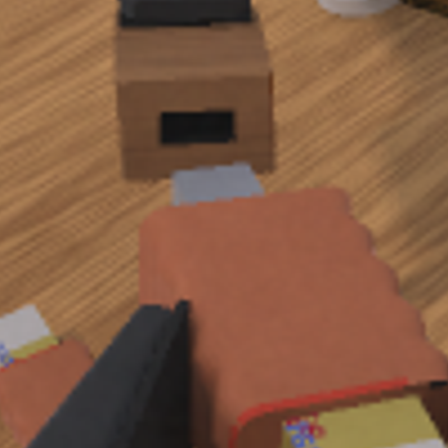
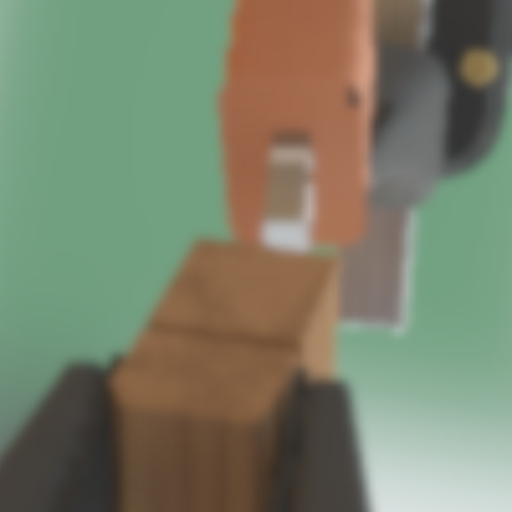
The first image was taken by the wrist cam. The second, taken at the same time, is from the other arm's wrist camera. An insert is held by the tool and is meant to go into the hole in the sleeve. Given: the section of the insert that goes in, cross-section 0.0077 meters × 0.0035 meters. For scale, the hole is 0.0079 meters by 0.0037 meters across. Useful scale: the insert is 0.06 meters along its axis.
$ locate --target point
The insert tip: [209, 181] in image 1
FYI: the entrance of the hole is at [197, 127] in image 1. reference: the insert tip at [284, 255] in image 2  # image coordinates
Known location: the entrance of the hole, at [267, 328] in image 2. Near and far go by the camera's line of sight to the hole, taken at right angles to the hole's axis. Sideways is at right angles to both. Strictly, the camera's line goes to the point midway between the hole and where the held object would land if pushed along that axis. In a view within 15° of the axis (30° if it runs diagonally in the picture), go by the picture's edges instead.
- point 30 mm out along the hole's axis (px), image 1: [211, 249]
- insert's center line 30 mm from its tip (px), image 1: [299, 362]
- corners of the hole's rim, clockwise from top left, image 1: [157, 113], [235, 109], [236, 141], [159, 146]
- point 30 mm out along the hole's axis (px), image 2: [340, 176]
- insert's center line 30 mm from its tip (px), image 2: [303, 65]
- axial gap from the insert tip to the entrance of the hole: 11.6 mm
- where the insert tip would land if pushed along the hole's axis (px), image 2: [252, 320]
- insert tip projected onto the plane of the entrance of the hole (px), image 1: [204, 138]
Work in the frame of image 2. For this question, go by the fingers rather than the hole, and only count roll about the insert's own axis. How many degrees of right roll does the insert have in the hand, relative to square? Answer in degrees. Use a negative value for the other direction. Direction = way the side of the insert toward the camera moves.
-5
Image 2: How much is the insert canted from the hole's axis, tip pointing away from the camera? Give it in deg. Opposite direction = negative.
8
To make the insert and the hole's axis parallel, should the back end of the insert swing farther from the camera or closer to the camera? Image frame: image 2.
farther
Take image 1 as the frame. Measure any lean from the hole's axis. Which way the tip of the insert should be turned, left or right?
It should be turned to the right.
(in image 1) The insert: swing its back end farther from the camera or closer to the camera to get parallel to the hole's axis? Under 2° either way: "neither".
closer
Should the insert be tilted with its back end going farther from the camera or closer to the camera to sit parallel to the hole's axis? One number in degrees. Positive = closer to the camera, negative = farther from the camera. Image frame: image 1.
11
